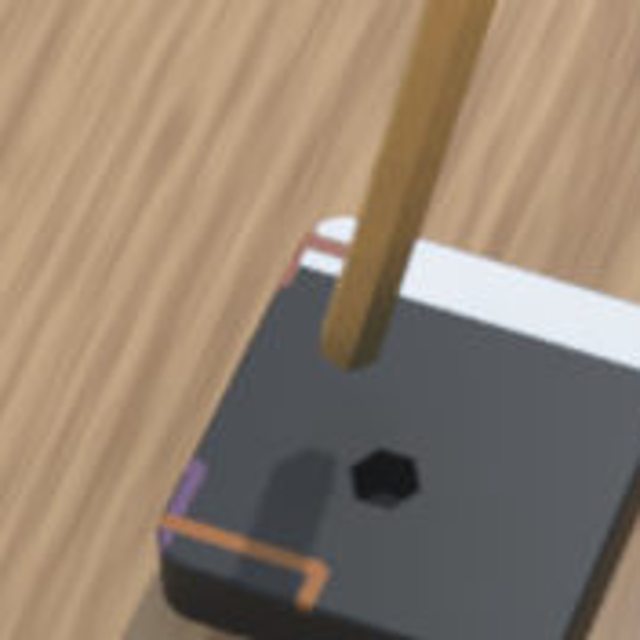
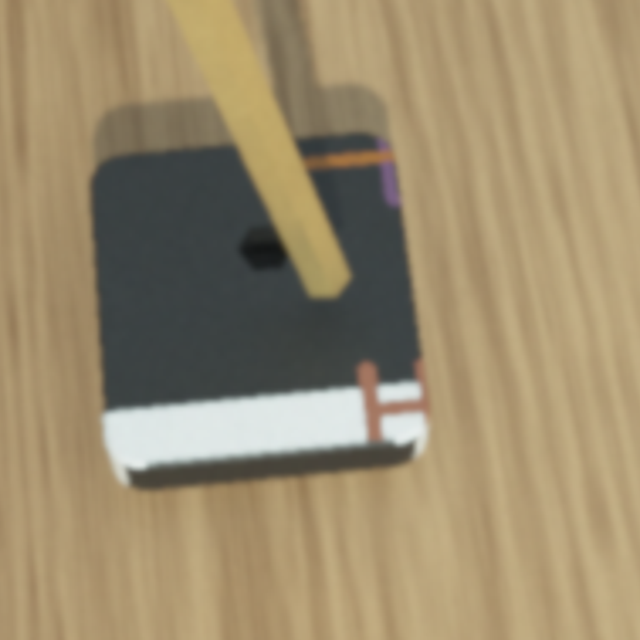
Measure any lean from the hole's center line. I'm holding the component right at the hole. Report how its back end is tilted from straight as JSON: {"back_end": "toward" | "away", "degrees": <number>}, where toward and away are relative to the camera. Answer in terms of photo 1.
{"back_end": "toward", "degrees": 4.5}

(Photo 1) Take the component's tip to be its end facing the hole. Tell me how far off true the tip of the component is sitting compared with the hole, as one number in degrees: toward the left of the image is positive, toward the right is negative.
10.5°

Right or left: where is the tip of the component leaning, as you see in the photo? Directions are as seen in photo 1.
left

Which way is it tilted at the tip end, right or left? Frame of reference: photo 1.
left

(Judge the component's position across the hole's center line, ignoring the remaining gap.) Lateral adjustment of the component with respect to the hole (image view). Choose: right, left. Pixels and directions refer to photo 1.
Right

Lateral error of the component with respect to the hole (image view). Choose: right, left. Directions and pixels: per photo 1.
Left

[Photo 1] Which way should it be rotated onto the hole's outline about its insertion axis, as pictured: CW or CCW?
CCW

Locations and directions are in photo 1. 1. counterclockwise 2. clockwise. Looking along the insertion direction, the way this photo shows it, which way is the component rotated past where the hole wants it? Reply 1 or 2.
2

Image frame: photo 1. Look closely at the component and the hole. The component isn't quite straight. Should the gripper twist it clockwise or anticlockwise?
anticlockwise

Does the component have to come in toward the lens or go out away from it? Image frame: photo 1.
in

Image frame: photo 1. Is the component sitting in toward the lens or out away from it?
out
